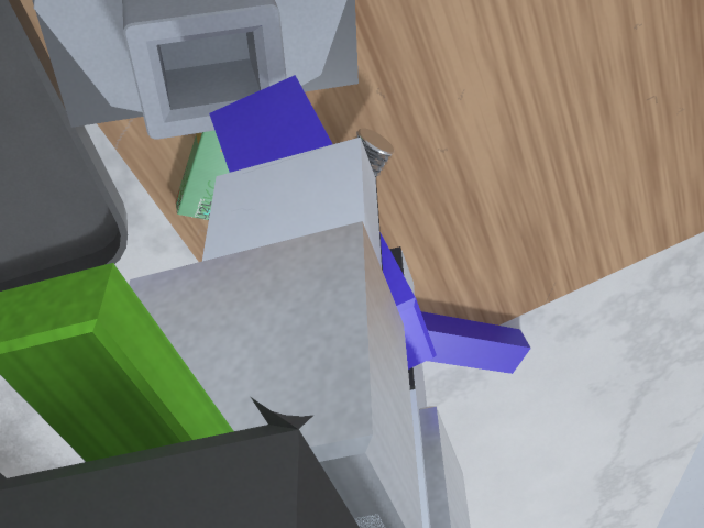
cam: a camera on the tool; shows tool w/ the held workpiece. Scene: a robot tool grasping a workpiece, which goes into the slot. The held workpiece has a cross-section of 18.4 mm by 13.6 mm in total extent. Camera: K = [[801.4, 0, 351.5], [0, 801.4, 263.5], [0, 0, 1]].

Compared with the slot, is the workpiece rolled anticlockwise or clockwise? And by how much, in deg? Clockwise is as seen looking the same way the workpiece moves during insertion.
Anticlockwise, 15 degrees
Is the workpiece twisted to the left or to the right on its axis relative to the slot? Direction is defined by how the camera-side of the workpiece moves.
Left
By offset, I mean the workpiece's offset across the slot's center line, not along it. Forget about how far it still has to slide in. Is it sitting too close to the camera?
No
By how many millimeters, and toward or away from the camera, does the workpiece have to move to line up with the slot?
7.3 mm toward the camera.
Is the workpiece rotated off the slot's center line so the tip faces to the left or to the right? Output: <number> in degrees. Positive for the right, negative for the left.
-4
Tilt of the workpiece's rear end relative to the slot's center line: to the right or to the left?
Right
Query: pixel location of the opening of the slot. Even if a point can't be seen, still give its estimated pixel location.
[211, 75]
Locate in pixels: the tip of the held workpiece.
[264, 119]
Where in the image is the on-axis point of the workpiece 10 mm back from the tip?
[275, 145]
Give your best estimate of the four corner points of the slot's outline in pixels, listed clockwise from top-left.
[156, 48], [254, 34], [262, 100], [170, 114]
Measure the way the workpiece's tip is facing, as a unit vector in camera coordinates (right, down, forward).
[-0.30, -0.63, 0.72]
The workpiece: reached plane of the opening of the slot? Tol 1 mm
No
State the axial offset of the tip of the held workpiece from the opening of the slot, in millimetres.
9.6 mm
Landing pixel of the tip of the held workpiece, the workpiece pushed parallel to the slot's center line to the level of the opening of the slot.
[257, 97]
